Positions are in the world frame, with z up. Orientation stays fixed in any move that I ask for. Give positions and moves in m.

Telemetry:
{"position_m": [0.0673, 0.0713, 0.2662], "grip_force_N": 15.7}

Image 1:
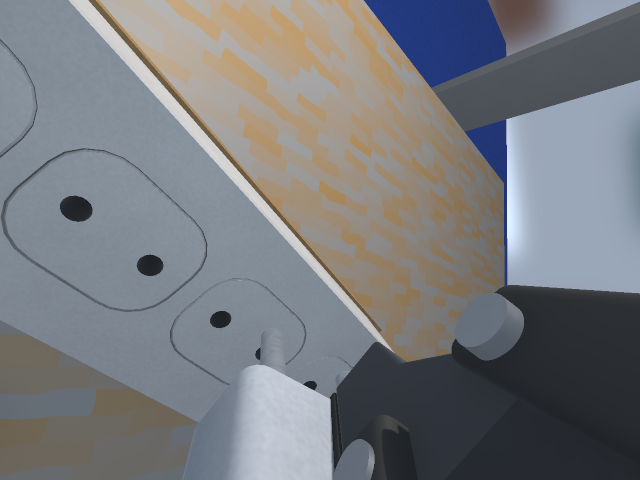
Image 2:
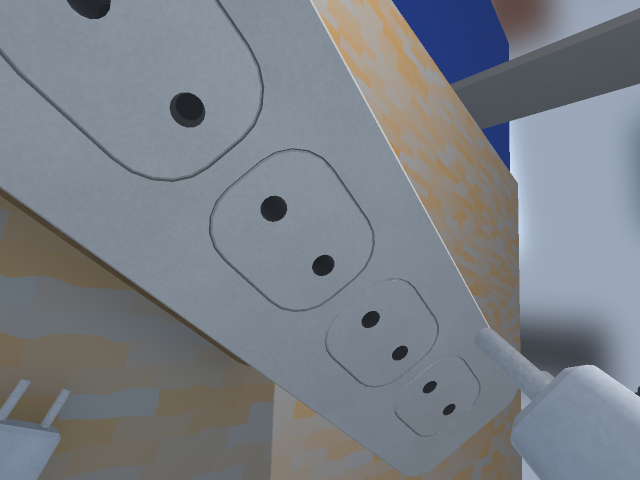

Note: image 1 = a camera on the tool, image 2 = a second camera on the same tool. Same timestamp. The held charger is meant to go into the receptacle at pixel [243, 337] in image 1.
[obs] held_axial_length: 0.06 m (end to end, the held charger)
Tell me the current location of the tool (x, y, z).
[0.0673, 0.0713, 0.2662]
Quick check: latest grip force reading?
15.7 N
